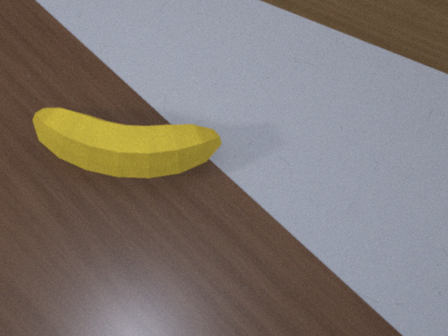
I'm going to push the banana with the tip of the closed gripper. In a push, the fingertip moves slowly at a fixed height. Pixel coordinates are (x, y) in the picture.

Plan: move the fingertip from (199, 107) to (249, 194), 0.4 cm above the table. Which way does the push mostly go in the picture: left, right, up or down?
down

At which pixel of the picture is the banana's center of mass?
(122, 144)

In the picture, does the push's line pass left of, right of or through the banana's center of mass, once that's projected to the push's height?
Right of it

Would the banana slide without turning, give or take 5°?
No.
